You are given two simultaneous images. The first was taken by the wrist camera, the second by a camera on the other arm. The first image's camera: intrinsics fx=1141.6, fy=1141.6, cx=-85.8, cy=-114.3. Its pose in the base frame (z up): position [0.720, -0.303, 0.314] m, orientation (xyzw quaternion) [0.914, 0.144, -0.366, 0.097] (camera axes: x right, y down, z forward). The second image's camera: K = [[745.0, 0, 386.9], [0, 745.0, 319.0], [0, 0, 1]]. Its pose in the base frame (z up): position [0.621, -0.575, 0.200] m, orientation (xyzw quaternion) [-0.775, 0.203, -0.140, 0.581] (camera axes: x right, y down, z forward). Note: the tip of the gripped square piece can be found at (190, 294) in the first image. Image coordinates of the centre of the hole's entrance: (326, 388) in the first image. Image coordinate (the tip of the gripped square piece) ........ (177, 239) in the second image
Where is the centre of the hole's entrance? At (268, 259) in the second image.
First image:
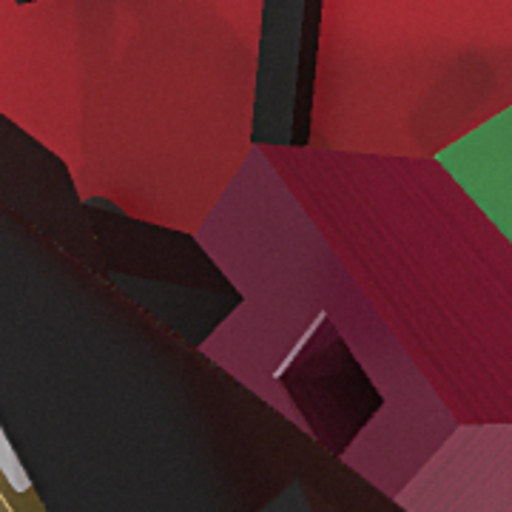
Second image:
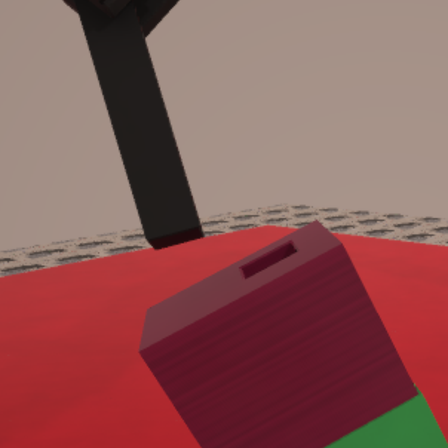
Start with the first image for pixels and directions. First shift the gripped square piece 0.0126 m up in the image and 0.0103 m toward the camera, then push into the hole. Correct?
Not yet. That move goes the wrong way. Swing the gripped square piece's tail end 3.4° down in the image and 24.2° away from the camera, pivoting on its tip. Twist it 2.6° clockwise, as seen from its tail end. Shift the gripped square piece 0.0126 m down in the image and 0.0103 m toward the camera. Then push it straight in.
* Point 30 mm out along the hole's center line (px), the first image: (155, 393)
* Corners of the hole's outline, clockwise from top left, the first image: (323, 314), (381, 401), (328, 464), (276, 377)
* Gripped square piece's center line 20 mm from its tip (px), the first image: (122, 281)
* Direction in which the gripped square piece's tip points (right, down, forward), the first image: [0.63, 0.34, 0.70]
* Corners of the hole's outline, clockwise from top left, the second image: (240, 266), (289, 240), (297, 251), (244, 279)
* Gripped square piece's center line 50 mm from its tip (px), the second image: (116, 37)
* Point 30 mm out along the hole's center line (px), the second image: (205, 145)
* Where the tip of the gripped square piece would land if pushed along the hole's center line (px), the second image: (208, 291)
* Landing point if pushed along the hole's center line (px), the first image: (264, 296)
